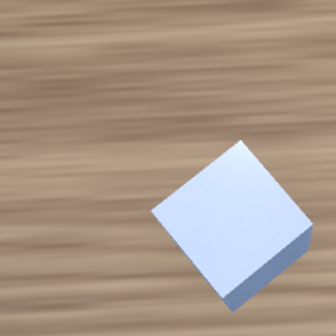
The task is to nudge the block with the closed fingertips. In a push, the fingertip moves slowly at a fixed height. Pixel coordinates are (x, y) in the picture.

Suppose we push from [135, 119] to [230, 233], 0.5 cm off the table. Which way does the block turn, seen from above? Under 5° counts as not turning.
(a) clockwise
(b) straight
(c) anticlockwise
b
